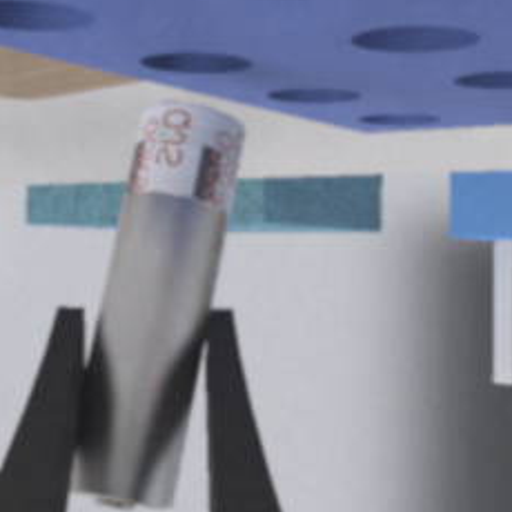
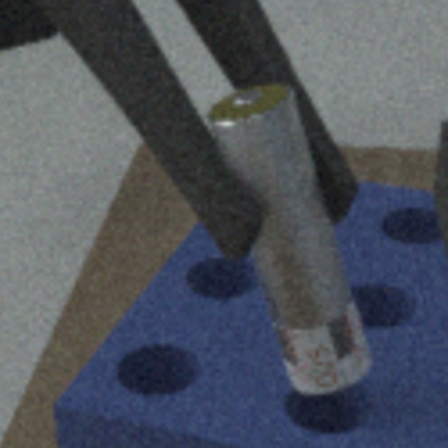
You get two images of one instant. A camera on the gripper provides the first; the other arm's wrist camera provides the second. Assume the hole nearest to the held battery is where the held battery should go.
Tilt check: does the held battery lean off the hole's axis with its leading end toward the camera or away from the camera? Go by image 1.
Away

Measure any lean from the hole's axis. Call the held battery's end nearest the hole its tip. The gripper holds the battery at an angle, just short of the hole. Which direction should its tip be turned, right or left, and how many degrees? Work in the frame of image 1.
Left, 10 degrees

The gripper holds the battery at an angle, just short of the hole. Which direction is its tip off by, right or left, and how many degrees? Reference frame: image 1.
Right, 10 degrees

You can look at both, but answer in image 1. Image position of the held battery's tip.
(195, 121)

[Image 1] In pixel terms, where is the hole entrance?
(196, 63)

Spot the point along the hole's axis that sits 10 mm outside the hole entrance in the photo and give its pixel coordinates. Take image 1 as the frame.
(195, 121)

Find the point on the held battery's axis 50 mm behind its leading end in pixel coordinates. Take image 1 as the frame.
(135, 406)

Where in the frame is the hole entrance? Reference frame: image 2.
(328, 404)

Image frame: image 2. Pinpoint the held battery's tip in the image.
(331, 369)

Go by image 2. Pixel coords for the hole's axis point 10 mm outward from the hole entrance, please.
(328, 367)

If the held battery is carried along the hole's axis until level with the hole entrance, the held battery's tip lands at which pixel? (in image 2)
(330, 407)

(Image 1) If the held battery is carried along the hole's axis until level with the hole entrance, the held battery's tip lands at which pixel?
(196, 64)

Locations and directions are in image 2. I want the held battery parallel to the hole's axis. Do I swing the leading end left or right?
Left

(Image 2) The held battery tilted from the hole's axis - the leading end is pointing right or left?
Right

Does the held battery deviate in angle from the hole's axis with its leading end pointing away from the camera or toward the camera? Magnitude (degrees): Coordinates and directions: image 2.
Toward, 4°

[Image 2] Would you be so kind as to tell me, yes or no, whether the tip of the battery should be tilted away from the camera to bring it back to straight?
Yes
